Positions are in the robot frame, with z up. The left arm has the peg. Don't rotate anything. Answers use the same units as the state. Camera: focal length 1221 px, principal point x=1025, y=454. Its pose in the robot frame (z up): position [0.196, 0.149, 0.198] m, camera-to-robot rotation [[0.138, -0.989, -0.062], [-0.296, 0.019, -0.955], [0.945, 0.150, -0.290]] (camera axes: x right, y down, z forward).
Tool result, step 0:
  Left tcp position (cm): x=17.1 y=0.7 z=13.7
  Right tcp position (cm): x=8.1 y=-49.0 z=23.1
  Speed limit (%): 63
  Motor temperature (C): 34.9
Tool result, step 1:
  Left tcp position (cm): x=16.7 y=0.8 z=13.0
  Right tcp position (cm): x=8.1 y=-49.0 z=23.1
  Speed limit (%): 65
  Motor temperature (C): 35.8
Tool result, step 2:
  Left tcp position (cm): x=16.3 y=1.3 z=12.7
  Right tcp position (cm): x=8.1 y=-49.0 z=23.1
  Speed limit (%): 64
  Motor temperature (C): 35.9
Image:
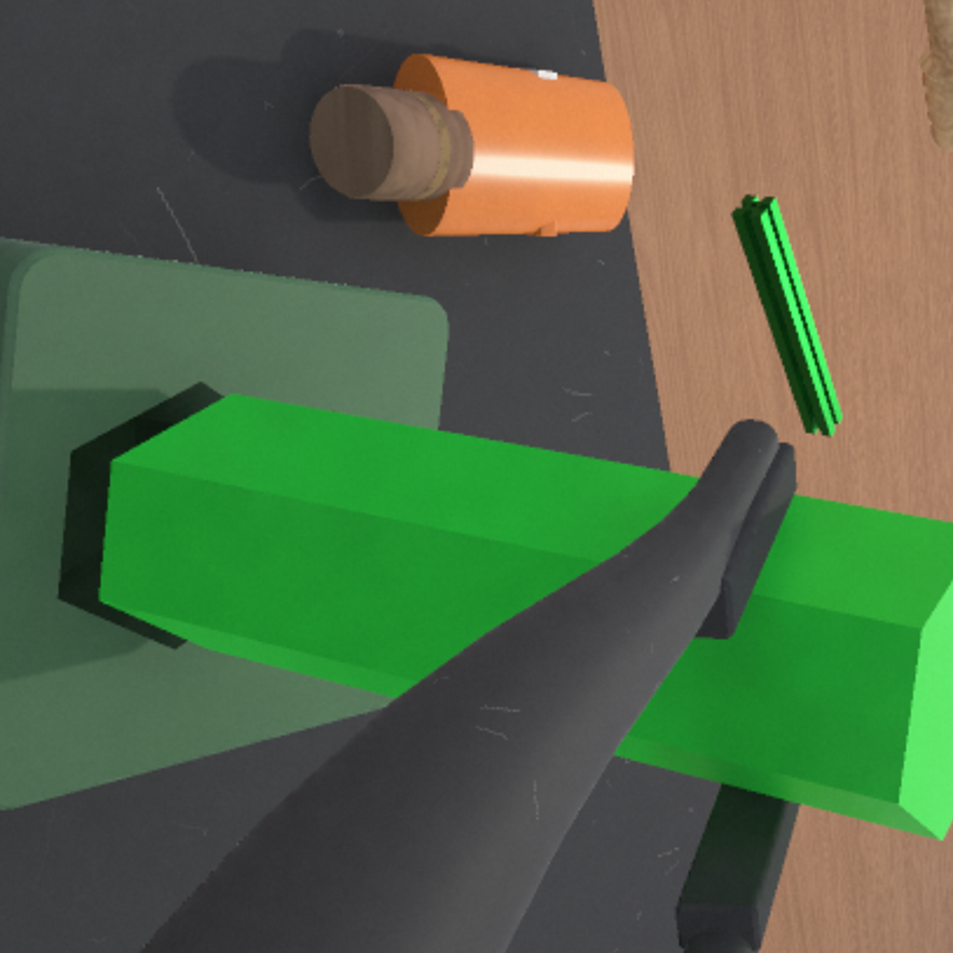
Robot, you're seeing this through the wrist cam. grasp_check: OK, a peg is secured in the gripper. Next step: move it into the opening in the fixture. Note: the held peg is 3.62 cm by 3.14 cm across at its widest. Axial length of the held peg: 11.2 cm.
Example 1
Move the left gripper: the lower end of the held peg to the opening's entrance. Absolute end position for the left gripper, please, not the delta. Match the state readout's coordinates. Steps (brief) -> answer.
Now at x=16.3 y=1.3 z=12.7
Move by x=0.0 y=0.1 z=-0.5
x: 16.3 + 0.0 = 16.3
y: 1.3 + 0.1 = 1.4
z: 12.7 - 0.5 = 12.2
Answer: x=16.3 y=1.4 z=12.2
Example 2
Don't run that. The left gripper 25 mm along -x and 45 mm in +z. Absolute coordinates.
x=13.8 y=1.3 z=17.2
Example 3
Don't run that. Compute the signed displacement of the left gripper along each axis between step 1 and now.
x=-0.4 y=0.5 z=-0.3
